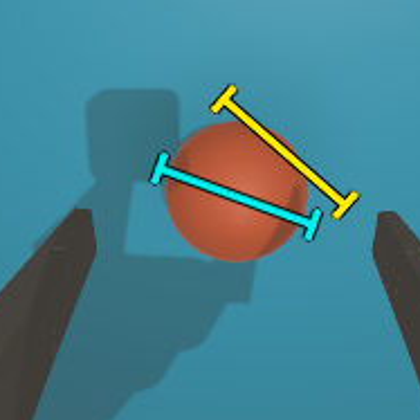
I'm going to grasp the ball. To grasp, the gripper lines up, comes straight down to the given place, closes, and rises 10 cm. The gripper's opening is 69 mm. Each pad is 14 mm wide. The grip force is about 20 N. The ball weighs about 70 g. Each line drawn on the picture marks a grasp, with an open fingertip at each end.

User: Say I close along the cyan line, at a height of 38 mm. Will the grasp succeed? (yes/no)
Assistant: yes
